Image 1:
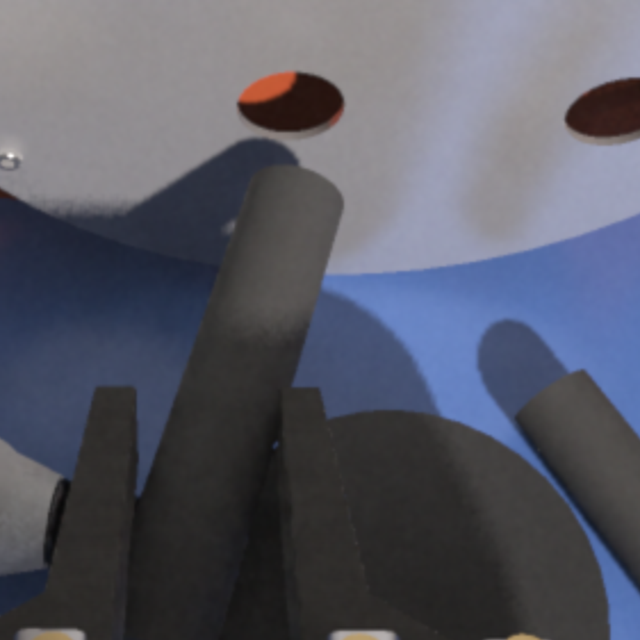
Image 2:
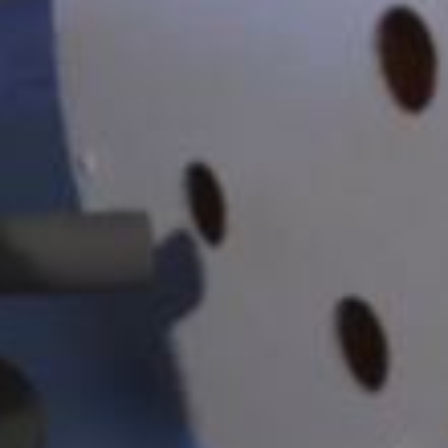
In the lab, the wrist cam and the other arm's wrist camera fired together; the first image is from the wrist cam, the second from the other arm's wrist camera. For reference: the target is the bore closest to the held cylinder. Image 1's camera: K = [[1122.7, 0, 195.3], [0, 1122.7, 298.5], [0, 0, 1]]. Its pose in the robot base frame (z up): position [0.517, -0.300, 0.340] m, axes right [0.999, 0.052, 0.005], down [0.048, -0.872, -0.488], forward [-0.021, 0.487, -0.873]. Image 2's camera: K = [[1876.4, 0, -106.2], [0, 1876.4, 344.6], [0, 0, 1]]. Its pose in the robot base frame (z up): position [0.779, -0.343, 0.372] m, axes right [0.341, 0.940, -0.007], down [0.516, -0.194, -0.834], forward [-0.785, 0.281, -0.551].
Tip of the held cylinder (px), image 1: (296, 196)
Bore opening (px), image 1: (290, 107)
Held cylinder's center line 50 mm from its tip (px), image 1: (196, 509)
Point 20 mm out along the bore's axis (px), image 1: (294, 222)
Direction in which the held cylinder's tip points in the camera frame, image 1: [0.29, -0.82, 0.49]
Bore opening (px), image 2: (203, 205)
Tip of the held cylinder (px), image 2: (145, 250)
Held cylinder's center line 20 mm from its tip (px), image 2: (32, 254)
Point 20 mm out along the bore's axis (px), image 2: (101, 227)
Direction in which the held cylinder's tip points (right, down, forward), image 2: [0.99, -0.04, 0.10]
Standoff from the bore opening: 11.7 mm
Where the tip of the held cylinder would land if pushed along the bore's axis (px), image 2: (203, 237)
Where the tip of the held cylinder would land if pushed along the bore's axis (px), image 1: (294, 132)
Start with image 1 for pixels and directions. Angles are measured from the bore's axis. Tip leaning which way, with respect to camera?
Away from the camera.
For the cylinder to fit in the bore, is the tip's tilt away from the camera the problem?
Yes
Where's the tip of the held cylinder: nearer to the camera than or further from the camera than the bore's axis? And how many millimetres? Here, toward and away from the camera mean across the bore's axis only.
Further, 6.0 mm
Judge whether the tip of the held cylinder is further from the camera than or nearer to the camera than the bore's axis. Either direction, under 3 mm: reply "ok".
Further
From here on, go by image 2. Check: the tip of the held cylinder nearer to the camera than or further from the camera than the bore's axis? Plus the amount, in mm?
Further, 2.4 mm
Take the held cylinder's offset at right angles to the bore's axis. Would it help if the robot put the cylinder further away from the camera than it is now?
No
